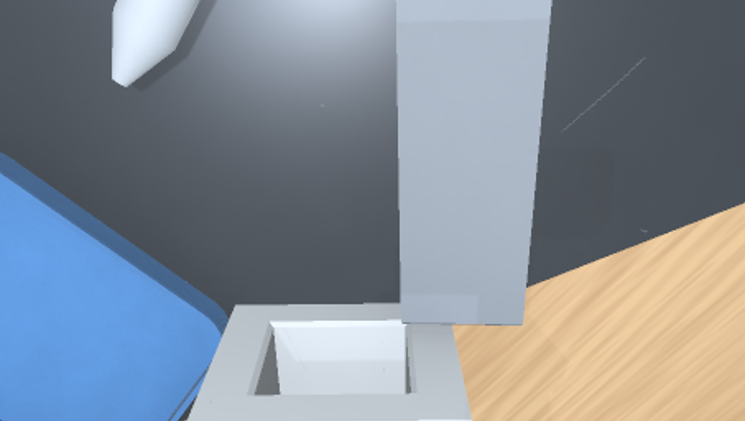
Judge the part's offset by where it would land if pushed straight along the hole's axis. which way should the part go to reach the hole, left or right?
left
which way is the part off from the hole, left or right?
right
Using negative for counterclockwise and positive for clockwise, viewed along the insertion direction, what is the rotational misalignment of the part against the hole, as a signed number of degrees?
+6°
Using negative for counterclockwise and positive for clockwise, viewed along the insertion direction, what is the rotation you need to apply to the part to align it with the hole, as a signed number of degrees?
-6°
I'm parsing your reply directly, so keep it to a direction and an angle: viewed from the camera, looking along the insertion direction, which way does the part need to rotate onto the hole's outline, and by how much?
counterclockwise 6°
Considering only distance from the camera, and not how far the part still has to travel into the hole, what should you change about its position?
Move it closer to the camera
